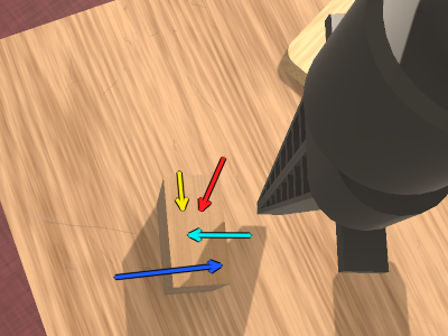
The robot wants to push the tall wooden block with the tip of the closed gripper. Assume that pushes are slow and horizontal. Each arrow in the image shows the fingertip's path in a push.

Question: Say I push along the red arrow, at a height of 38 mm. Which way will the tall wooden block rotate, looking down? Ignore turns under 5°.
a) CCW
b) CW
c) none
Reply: c
